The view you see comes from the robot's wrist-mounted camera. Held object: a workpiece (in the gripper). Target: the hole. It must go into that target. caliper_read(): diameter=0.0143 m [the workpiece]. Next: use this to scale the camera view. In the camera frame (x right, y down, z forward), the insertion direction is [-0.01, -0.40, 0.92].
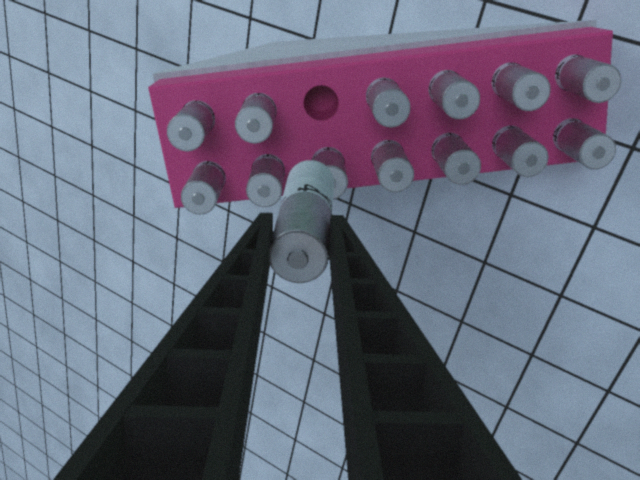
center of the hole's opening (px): (321,103)
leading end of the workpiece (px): (310,182)
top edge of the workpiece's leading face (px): (310,159)
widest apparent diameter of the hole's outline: 35 px
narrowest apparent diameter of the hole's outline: 35 px
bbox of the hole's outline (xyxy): [303, 85, 338, 120]
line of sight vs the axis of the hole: 10.4°
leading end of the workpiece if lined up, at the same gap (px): (325,153)
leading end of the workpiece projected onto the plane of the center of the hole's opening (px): (310,124)
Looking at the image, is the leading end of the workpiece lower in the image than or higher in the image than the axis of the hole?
lower
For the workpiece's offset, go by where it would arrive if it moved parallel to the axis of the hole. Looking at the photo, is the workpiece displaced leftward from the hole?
Yes
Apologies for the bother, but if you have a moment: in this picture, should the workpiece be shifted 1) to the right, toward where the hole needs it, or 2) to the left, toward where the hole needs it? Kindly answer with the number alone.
1
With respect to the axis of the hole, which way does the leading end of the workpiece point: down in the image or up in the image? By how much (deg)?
up, 3.4°
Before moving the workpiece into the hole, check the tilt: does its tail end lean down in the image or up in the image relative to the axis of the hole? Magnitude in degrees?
down, 3.4°
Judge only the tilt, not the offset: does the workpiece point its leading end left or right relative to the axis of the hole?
right
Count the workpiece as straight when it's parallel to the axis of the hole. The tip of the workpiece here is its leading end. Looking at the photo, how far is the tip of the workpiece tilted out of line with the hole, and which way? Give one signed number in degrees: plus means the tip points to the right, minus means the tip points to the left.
3.6°
